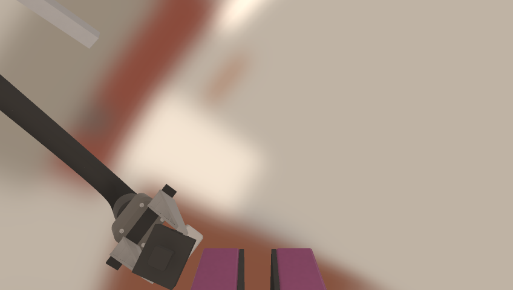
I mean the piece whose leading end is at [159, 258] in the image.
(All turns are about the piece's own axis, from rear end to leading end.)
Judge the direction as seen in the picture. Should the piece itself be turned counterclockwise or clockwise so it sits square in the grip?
clockwise
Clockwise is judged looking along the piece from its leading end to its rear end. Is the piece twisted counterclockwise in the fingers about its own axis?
yes
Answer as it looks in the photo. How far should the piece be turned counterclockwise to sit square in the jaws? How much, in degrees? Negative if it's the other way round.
-11
